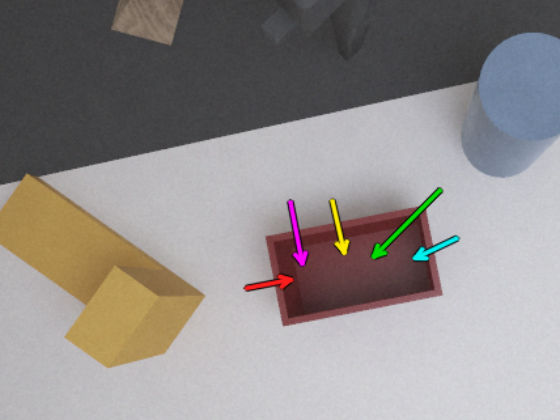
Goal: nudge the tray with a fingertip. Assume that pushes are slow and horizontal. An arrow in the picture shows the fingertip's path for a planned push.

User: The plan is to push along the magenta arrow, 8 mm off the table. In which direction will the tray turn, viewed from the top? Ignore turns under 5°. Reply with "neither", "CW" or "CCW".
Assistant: CCW
